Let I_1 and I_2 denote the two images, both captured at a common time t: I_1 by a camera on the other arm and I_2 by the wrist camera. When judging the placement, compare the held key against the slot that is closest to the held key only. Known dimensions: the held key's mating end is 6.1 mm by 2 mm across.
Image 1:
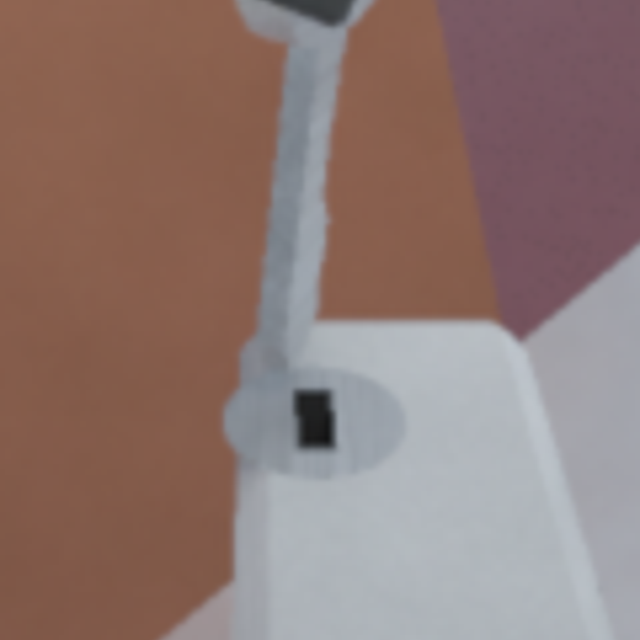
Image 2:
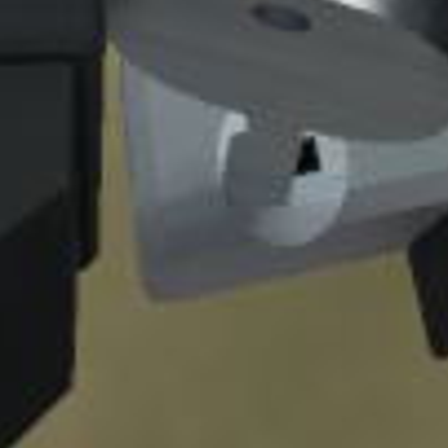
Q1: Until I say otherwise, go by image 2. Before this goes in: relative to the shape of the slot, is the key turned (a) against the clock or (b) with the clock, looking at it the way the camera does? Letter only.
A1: b
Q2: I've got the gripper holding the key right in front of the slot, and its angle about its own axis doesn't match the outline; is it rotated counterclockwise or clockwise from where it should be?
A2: It's rotated 23° clockwise from where it should be.
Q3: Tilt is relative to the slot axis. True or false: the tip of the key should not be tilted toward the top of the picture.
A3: False
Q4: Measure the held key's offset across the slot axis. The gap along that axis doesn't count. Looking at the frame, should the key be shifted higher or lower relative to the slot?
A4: Higher
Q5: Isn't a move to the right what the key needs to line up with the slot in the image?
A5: Yes
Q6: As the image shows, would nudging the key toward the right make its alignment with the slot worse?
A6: No
